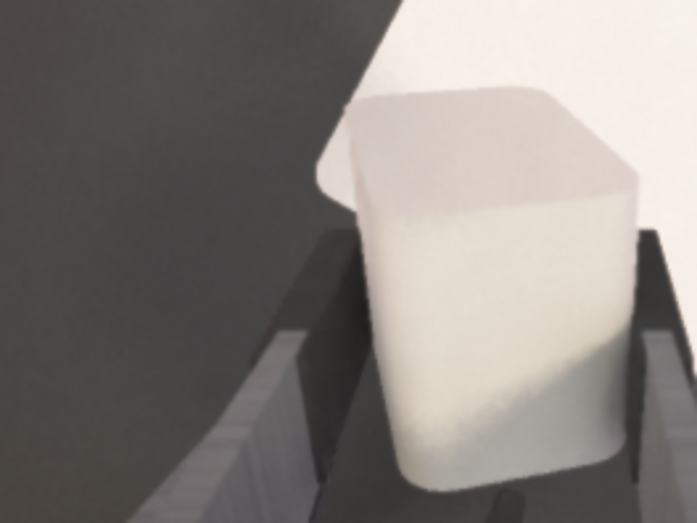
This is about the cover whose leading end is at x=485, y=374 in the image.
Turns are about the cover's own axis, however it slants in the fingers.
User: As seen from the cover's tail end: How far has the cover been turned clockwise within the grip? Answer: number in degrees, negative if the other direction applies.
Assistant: -16
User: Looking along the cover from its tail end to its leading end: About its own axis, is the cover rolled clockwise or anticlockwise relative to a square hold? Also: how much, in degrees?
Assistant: Anticlockwise, 16 deg
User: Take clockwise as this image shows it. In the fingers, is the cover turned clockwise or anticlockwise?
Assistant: Anticlockwise
